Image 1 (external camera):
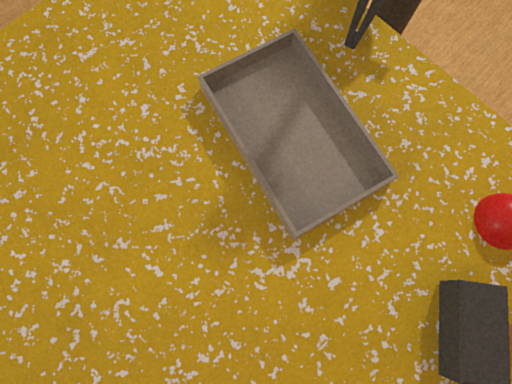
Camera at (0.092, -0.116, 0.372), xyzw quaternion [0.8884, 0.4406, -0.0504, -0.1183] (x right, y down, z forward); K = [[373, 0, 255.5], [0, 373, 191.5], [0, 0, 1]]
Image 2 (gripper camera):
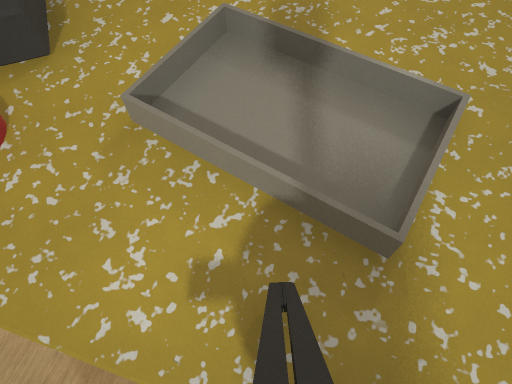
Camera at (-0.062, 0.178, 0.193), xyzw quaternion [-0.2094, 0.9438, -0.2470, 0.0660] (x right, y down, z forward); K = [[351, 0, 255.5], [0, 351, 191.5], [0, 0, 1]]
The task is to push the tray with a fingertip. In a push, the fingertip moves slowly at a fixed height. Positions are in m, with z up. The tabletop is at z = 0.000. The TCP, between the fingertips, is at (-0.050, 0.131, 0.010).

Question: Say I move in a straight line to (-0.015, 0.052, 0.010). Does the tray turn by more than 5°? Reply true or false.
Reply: false
